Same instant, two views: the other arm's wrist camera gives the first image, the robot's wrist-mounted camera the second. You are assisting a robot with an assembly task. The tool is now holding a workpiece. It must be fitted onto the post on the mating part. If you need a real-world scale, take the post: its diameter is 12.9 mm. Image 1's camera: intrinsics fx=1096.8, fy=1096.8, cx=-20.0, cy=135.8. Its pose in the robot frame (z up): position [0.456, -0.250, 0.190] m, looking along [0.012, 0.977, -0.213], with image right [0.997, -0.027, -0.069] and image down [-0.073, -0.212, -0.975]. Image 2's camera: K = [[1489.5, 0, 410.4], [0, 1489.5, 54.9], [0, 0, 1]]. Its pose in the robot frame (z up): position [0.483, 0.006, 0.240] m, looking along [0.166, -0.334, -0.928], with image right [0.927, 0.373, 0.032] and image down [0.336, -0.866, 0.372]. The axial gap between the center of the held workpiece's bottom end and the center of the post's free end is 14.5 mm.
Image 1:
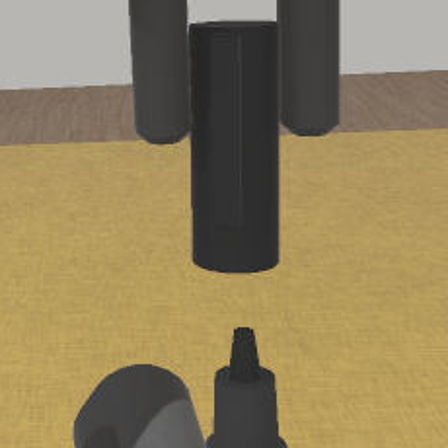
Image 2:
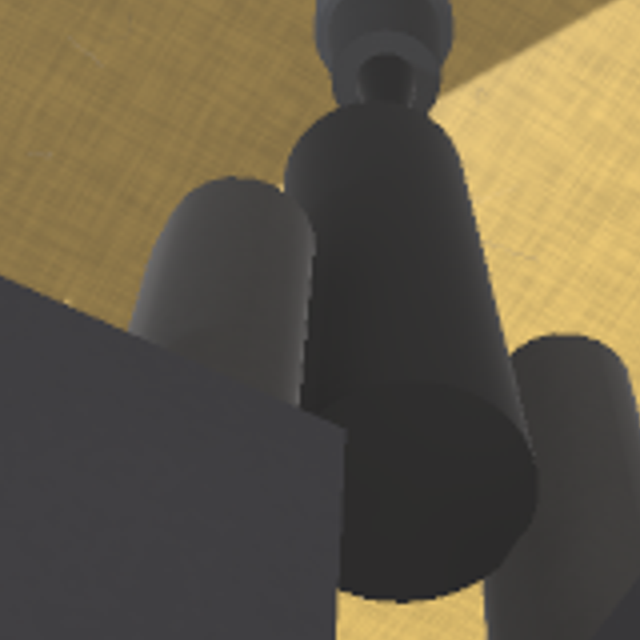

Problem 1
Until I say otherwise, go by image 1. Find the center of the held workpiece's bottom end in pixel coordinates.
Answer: [235, 261]
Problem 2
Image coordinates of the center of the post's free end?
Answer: [243, 330]
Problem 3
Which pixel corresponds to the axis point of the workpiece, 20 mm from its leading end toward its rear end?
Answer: [234, 159]
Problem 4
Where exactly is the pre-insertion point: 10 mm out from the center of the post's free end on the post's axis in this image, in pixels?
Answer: [243, 282]
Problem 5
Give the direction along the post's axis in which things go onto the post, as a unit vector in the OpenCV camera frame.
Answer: [0.07, 0.97, 0.21]
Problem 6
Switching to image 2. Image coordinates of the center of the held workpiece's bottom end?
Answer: [373, 183]
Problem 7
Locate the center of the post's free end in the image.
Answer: [387, 119]
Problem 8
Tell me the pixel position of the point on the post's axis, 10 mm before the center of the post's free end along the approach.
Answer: [389, 163]
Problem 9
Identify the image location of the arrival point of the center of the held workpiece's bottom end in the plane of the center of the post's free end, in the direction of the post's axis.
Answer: [372, 117]
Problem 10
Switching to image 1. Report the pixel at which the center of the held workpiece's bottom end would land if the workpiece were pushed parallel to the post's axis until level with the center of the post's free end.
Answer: [236, 332]
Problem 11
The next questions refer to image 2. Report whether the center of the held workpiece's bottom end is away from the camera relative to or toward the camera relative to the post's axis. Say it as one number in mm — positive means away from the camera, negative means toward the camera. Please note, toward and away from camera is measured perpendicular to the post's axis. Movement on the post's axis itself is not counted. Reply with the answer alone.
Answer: -0.2
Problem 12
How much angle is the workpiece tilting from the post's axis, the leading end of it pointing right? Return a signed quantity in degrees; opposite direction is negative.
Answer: -2.1
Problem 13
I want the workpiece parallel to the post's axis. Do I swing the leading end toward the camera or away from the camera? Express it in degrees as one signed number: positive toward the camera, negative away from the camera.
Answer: 1.7
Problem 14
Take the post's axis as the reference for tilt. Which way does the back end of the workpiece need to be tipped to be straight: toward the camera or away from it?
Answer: The back end needs to be tipped away from the camera.
